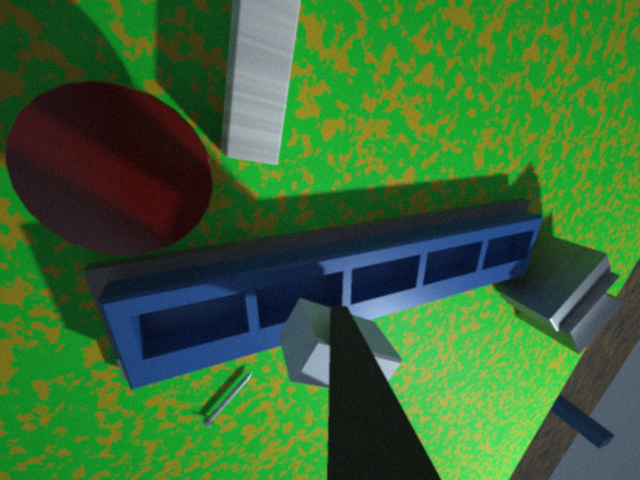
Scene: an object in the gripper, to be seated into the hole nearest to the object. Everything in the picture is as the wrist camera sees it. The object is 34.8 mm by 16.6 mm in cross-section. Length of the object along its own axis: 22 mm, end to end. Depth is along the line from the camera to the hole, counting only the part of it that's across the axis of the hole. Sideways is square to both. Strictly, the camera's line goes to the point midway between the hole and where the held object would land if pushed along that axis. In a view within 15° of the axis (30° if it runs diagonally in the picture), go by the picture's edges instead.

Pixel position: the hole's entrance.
[302, 299]
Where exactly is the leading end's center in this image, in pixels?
[328, 326]
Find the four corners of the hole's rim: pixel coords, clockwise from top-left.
[255, 289], [343, 270], [342, 307], [259, 329]
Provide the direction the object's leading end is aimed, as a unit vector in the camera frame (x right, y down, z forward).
[-0.29, -0.37, 0.88]
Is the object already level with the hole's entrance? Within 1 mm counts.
No
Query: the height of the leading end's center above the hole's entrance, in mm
12.7 mm
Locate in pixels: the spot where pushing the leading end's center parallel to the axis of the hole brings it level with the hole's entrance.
[316, 308]
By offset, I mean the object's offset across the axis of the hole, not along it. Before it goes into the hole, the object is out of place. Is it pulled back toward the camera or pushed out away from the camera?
Pushed out
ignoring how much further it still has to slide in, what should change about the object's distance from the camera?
make it closer
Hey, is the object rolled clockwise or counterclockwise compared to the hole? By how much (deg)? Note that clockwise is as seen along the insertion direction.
Clockwise, 30°
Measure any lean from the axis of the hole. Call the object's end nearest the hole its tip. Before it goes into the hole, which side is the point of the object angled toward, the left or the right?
It's angled toward the right.
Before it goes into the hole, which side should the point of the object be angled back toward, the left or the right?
It should be angled back toward the left.
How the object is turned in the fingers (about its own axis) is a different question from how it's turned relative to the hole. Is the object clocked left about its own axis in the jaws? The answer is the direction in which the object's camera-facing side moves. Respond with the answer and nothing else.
No
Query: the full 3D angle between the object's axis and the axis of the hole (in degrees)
6°
